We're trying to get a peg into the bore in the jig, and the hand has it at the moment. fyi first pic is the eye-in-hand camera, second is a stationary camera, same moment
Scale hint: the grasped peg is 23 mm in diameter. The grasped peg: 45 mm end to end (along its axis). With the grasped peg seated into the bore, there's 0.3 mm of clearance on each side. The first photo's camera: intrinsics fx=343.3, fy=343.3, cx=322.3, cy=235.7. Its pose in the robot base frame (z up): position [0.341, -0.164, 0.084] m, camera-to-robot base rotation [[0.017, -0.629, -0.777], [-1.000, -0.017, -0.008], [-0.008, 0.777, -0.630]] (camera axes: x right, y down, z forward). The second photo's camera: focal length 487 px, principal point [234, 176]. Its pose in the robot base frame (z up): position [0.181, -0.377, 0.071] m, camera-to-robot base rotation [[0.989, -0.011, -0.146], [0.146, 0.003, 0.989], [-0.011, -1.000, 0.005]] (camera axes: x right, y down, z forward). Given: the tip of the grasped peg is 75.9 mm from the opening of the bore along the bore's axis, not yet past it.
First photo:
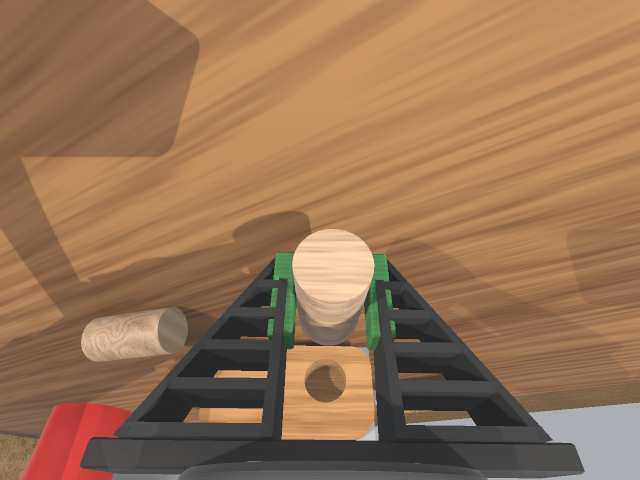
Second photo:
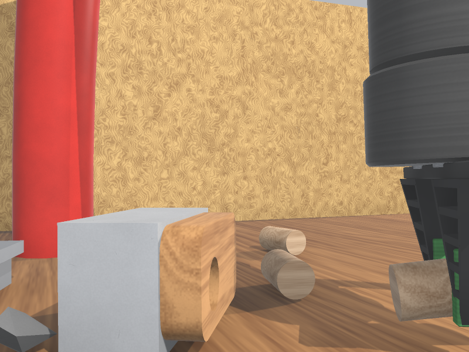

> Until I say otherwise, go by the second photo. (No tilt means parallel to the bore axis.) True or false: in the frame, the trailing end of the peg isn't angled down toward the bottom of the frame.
True
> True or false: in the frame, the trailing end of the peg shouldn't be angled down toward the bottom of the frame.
False
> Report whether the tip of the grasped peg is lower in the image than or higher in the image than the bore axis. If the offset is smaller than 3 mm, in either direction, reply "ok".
ok
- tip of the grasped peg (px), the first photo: [328, 315]
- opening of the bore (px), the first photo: [325, 379]
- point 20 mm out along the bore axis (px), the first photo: [326, 368]
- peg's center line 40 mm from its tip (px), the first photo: [332, 271]
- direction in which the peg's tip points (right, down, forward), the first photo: [-0.02, 0.52, 0.85]
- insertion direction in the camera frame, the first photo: [-0.02, 0.63, 0.78]
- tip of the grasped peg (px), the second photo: [394, 292]
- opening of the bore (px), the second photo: [214, 284]
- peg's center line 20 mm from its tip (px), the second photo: [445, 287]
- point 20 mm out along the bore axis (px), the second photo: [260, 285]
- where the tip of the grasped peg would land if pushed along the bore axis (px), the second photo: [214, 288]
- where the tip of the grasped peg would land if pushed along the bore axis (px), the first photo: [324, 376]
